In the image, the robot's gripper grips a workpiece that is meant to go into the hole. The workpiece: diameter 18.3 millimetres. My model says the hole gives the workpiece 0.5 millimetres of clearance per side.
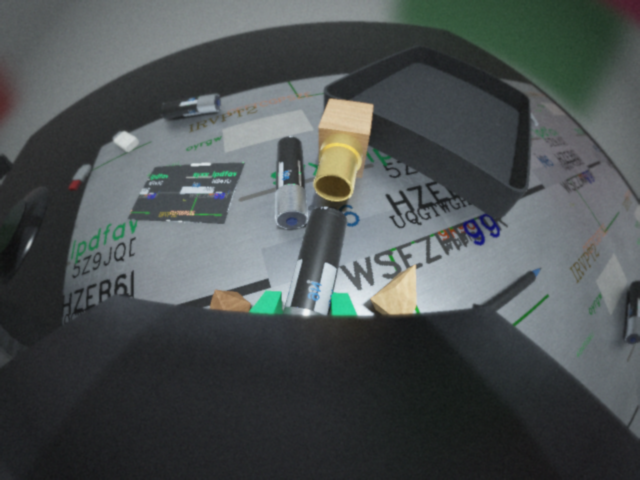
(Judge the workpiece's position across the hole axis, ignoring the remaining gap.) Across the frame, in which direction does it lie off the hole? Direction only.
right
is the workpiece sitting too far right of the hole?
yes
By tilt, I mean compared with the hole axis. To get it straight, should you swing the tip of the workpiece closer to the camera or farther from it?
farther
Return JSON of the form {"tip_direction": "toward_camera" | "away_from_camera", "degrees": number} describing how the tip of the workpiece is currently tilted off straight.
{"tip_direction": "toward_camera", "degrees": 3}
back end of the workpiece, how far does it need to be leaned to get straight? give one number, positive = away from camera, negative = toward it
-3°
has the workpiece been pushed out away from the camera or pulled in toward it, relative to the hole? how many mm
pulled in toward the camera, 4 mm
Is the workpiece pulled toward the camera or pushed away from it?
pulled
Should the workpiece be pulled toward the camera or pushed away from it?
pushed
